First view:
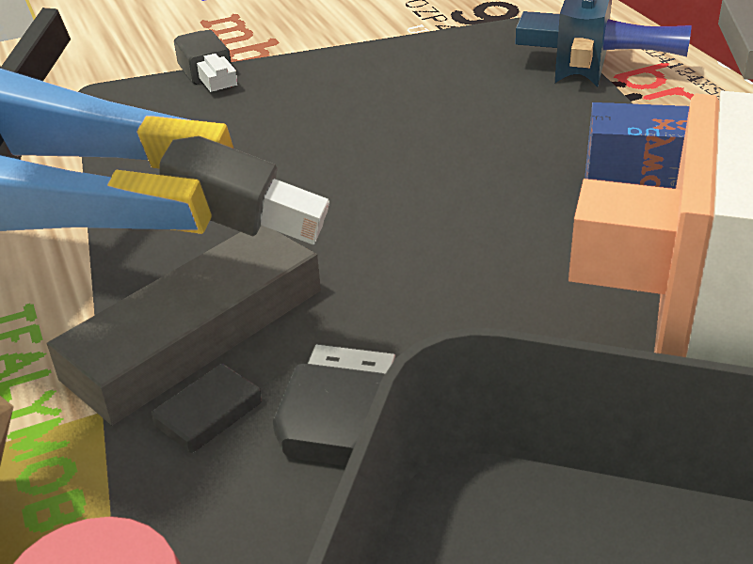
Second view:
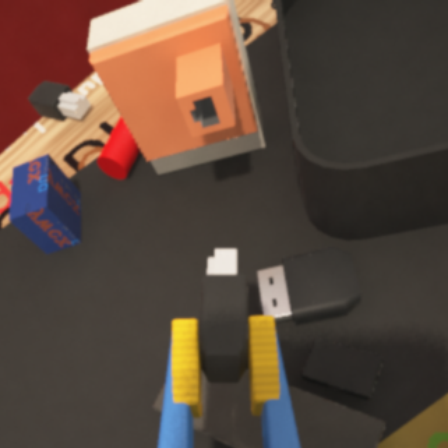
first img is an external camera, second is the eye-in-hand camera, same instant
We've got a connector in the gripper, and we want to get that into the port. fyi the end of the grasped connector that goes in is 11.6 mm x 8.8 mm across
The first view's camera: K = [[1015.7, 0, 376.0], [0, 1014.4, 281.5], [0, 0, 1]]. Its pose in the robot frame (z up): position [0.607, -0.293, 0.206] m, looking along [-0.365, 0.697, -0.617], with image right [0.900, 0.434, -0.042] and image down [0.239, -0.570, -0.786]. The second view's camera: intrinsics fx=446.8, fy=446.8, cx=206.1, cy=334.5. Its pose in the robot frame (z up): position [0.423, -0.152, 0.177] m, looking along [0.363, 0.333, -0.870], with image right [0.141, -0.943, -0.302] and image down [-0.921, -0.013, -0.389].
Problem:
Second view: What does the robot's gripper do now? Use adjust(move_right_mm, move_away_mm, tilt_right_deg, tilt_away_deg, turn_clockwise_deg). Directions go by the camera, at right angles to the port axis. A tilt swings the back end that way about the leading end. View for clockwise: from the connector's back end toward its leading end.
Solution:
adjust(-4.5, -4.2, 3, 17, -15)
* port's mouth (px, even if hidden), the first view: [576, 229]
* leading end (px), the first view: [321, 222]
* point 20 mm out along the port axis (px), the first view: [492, 219]
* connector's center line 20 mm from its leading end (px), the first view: [248, 194]
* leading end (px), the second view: [226, 263]
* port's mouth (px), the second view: [206, 112]
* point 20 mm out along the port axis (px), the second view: [208, 152]
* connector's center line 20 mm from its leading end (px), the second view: [224, 307]
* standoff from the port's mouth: 63 mm
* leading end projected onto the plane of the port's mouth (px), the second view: [219, 121]
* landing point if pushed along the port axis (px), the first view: [572, 255]
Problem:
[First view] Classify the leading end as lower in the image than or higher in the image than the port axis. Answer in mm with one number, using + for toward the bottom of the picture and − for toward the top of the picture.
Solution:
+6
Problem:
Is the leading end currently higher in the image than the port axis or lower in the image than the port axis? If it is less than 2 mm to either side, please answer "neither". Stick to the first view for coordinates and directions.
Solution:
lower
